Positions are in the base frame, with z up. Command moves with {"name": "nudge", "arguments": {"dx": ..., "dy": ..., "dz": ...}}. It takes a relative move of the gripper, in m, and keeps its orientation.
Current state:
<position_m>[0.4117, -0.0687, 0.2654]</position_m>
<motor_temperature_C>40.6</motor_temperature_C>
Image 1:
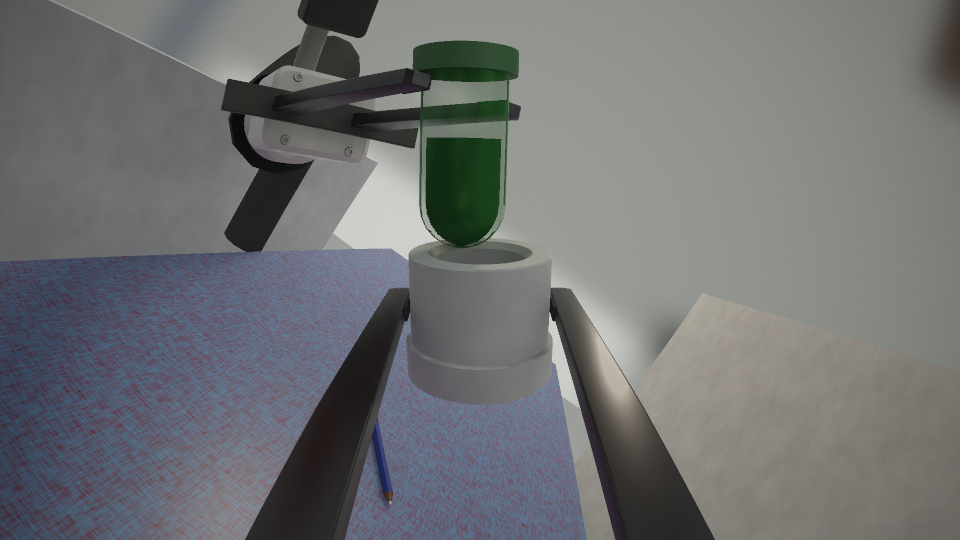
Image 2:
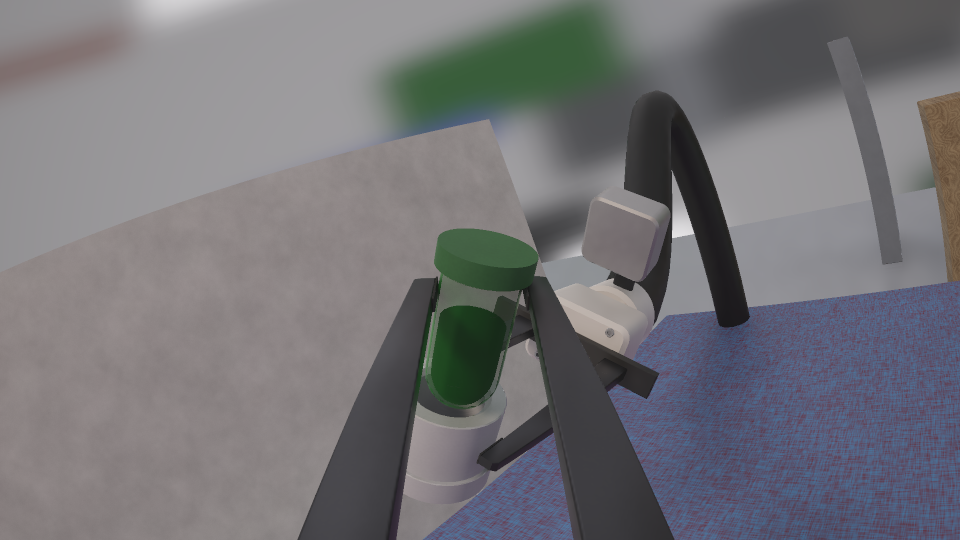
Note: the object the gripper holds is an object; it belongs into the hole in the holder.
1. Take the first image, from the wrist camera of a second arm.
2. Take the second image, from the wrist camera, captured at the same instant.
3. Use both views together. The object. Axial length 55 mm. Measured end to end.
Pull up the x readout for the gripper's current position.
0.4117 m
